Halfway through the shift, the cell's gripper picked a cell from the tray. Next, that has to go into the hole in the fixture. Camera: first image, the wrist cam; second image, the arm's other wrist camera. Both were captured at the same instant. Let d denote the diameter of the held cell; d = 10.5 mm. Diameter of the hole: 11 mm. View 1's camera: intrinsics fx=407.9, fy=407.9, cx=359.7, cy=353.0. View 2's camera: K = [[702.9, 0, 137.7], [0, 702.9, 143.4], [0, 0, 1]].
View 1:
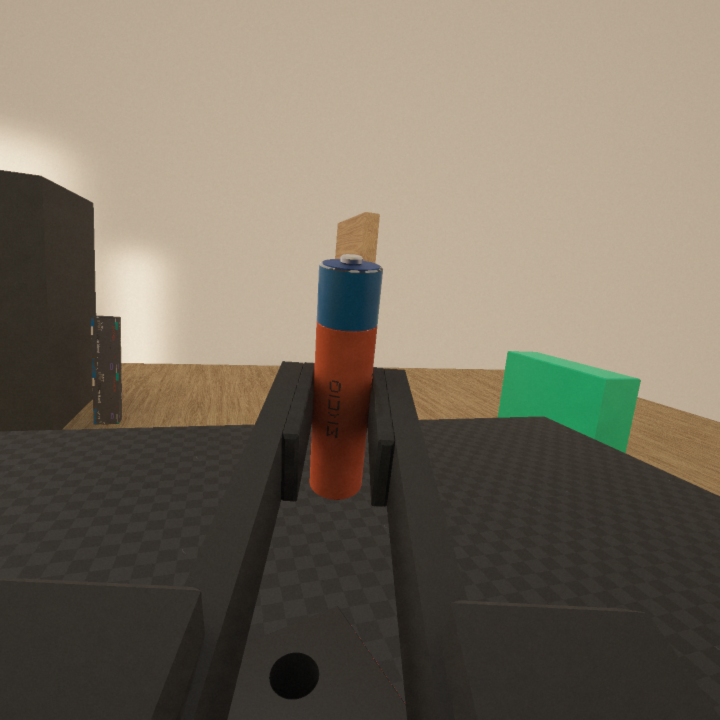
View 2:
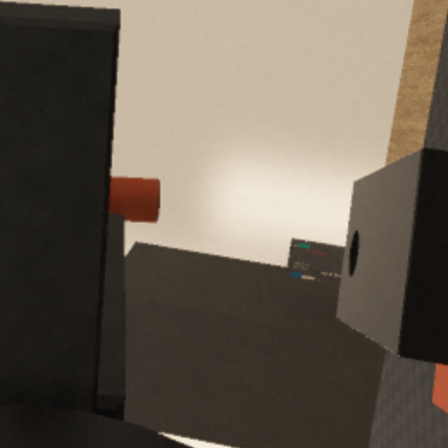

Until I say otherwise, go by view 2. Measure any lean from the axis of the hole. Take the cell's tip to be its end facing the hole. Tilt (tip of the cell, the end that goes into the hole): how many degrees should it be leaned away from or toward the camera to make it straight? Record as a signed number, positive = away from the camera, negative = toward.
-10°

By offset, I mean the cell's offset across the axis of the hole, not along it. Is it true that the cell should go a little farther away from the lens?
Yes

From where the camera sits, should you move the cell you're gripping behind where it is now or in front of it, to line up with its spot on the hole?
Behind

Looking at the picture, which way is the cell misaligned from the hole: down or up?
Up

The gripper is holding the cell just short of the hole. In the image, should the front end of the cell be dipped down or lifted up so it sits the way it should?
down

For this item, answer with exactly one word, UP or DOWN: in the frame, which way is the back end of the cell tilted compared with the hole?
DOWN
